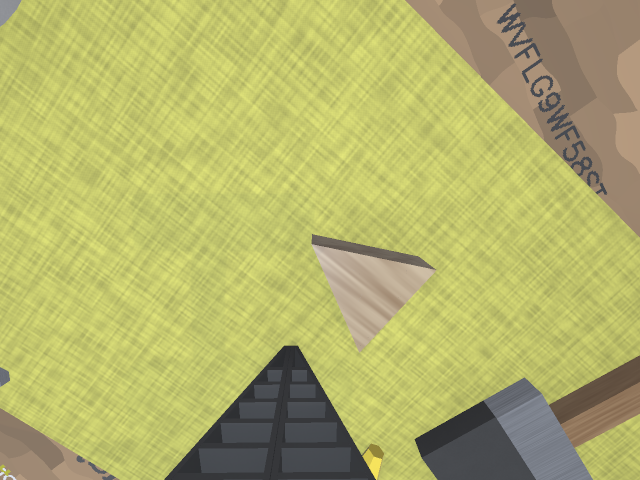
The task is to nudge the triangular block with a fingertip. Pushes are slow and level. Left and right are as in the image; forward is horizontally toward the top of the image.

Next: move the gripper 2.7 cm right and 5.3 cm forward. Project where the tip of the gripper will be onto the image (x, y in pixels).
[345, 259]

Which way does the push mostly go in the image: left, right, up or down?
up

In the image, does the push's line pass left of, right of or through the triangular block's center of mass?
Left of it

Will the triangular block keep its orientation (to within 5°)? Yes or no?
No
